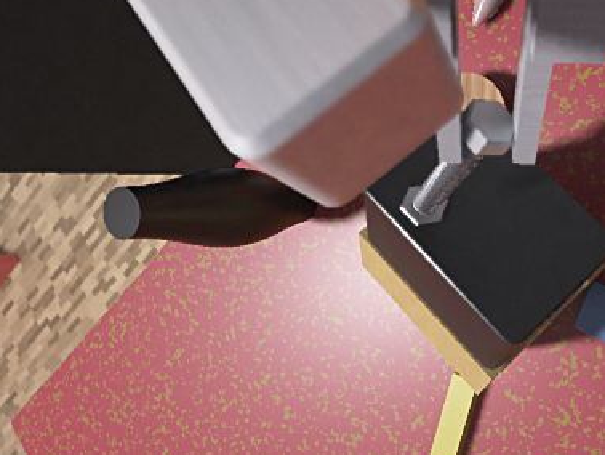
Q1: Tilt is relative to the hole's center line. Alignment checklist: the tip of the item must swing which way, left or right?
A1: right
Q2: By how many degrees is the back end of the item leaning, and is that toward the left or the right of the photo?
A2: 17°, toward the right.
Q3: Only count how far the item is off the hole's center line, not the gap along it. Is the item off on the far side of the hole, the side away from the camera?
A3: No
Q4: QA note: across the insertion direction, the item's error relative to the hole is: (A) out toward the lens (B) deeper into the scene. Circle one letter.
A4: A
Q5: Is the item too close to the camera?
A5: Yes.
